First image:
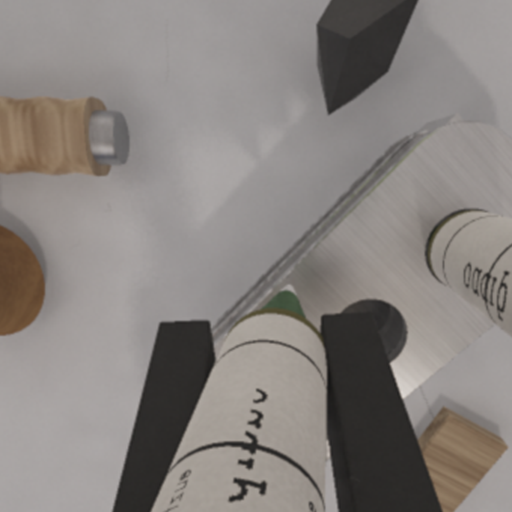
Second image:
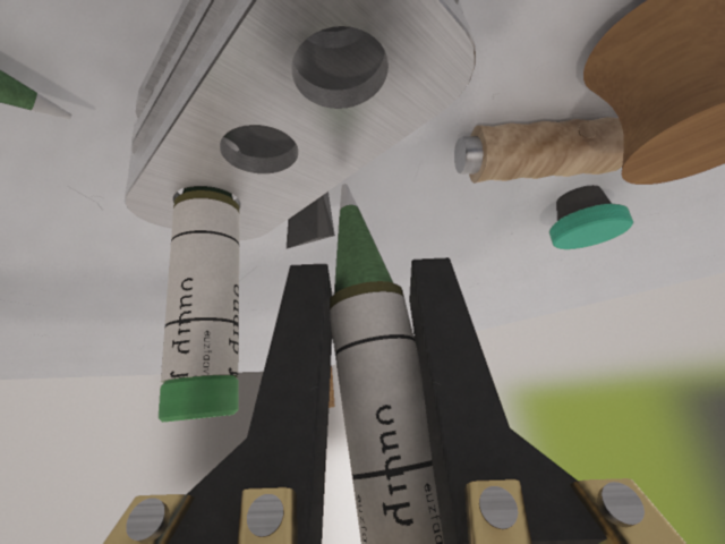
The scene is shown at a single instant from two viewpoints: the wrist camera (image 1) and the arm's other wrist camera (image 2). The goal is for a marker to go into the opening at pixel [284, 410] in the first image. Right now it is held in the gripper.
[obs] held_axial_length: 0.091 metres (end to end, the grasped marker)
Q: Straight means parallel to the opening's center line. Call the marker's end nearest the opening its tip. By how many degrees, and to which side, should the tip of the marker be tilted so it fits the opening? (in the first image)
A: 3.5° to the left
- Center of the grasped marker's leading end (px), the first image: (289, 288)
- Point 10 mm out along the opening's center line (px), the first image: (283, 429)
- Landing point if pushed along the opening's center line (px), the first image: (289, 284)
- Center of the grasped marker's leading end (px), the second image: (344, 185)
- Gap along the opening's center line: 3.6 mm
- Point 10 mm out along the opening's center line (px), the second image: (345, 114)
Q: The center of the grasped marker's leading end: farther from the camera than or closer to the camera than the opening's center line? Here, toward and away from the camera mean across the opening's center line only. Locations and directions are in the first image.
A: Closer
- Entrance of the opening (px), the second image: (340, 72)
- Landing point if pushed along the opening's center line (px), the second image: (343, 174)
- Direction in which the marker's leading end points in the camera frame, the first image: [0.13, -0.42, 0.90]
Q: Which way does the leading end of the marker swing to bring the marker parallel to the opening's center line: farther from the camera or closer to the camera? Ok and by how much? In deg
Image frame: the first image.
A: 6.7° farther
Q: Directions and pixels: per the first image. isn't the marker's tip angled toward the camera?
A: yes
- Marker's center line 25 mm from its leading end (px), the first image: (279, 334)
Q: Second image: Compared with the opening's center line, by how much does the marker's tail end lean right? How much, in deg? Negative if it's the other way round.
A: 3.8
